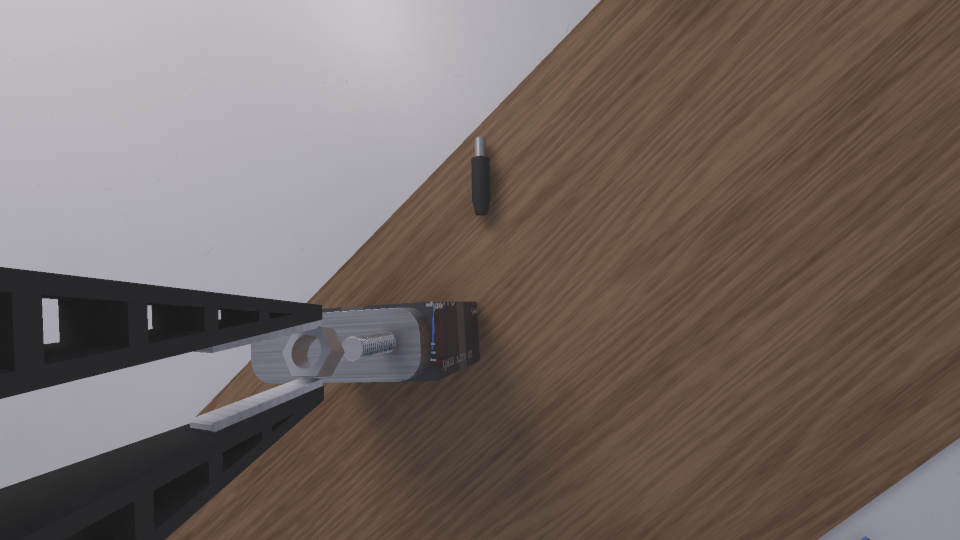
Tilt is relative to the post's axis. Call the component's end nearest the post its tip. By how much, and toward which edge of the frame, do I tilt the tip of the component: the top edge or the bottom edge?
10° toward the top edge
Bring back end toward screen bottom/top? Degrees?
Toward screen bottom, 10°
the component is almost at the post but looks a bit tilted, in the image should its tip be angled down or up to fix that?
its tip should be angled up.
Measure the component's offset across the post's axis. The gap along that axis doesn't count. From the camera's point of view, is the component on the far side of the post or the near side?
The near side
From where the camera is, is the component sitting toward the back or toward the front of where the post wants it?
front
